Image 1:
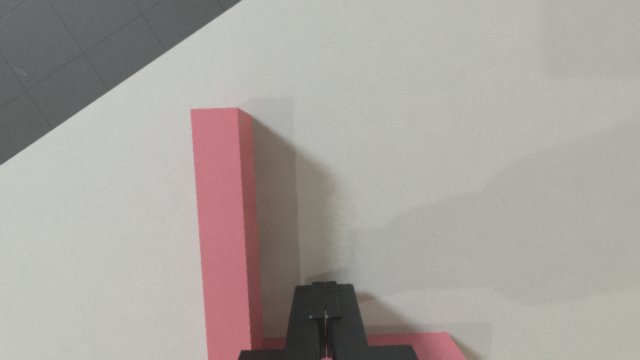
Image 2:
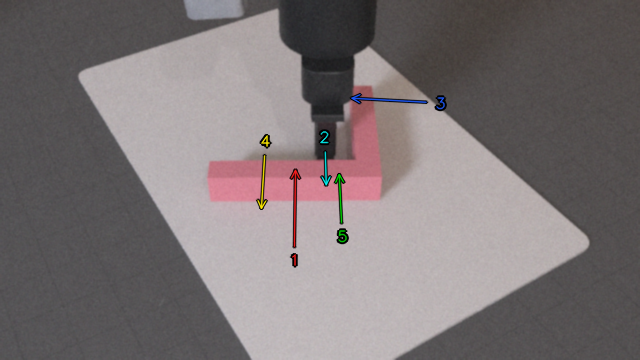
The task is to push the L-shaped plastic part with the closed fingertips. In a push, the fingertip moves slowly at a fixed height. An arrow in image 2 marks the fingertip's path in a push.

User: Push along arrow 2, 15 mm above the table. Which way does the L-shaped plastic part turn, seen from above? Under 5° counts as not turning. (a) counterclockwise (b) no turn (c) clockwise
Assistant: b
